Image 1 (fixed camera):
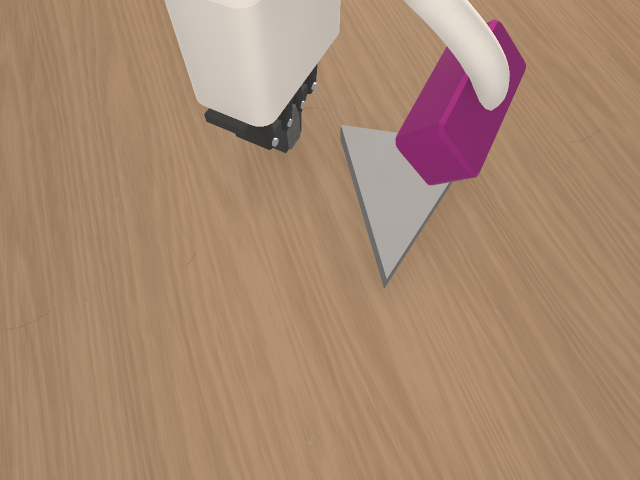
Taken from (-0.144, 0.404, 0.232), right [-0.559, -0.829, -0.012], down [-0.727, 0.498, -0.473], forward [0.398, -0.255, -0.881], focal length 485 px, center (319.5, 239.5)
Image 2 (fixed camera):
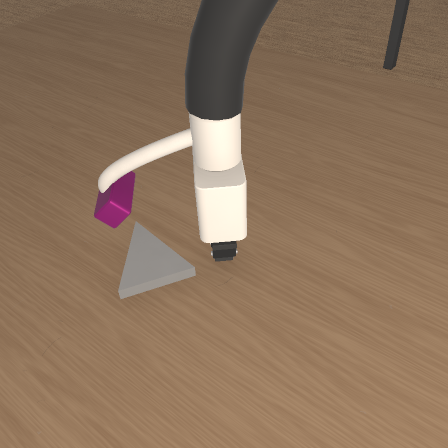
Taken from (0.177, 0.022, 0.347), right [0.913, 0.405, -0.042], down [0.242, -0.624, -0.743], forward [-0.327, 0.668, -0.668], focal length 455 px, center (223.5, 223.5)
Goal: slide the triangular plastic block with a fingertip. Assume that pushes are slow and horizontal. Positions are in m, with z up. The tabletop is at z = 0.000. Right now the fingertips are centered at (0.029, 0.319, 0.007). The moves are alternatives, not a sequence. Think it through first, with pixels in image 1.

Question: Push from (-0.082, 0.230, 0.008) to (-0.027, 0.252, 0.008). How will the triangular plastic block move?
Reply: Center of mass: (399, 183)
Path: (525, 192) to (428, 146)
Looking along the push, its line passes 0.031 m right of the center of mass.
Pushing on the right turns it counterclockwise.
Answer: It slides, and turns counterclockwise by about 35° (seen from above).

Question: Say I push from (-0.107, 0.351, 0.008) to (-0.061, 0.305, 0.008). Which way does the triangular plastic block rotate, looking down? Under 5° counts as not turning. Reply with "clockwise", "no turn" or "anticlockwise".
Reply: Center of mass: (399, 183)
Path: (375, 354) to (392, 233)
The line of the push goes through the center of mass.
That leaves almost no lever to turn it.
Answer: no turn
